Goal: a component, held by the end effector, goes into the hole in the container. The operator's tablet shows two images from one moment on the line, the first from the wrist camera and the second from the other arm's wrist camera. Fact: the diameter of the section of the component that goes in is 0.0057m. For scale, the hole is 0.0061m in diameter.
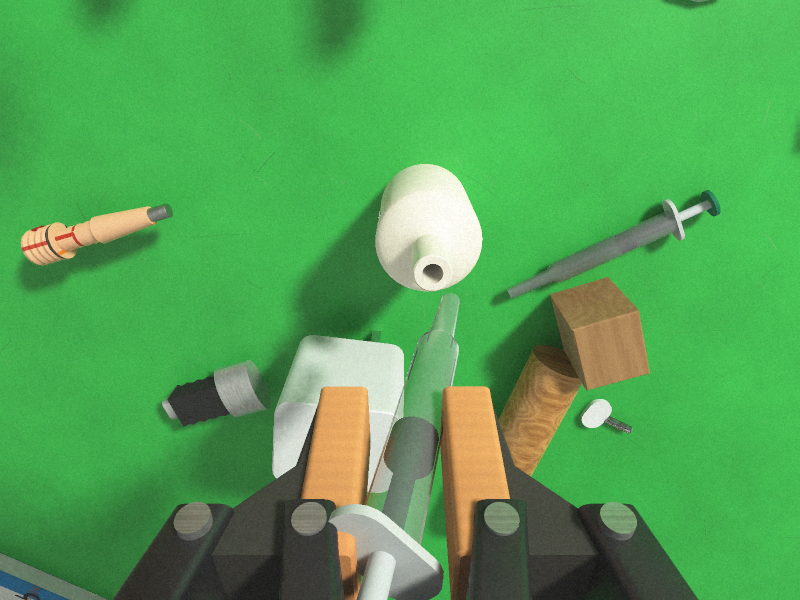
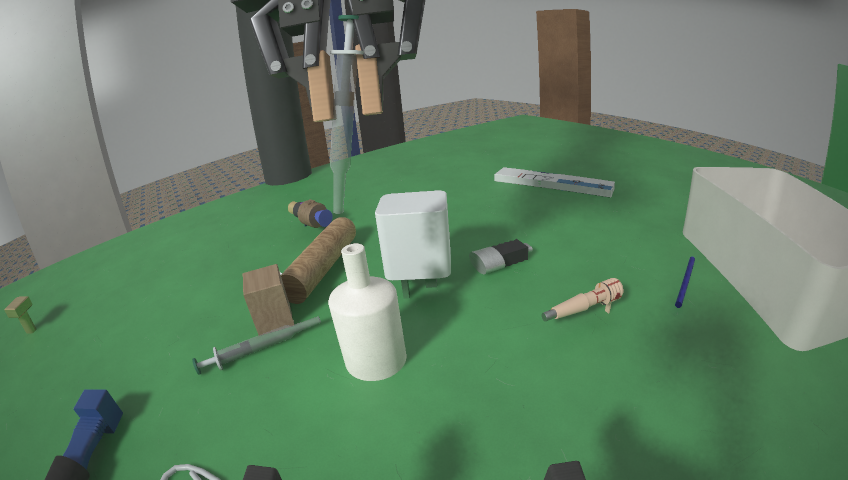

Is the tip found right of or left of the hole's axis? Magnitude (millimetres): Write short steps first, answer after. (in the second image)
Tip at (338, 212), hole at (352, 248)
Gap along the axis ≈ 19.9 mm
Pushed straight in, it lands at (345, 250)
Its miss has a component of 7.3 px left
Scale that way ≈ 2.07 px/mm
Offset = 7.3 / 2.07 = 3.5 mm
Answer: left, 3.5 mm

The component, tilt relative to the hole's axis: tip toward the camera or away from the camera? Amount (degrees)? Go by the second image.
toward, 2°

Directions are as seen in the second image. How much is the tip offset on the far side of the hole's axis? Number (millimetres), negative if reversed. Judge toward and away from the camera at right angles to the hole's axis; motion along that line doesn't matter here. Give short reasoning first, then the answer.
The second image: tip at (338, 212), hole at (352, 248)
The first image: tip at (450, 301), hole at (432, 273)
Let g be the gap along the axis, d the offset away from the second image's camera, and s the offset to the right in the second image
s ≈ -3.6 mm
In the second image it looks 17.8 mm out along the axis: 0.89 g + 0.45 d = 17.8
In the first image it looks 7.3 mm out along the axis: 0.38 g + 0.93 d + 0.03 s = 7.3
Solving: g = 20.1 mm, d = -0.3 mm
Answer: -0.3
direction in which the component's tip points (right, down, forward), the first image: [0.20, -0.46, 0.87]
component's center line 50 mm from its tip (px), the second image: (343, 102)
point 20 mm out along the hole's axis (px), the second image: (345, 210)
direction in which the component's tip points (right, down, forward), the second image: [-0.10, 0.92, 0.38]
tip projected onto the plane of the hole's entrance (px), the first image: (445, 271)
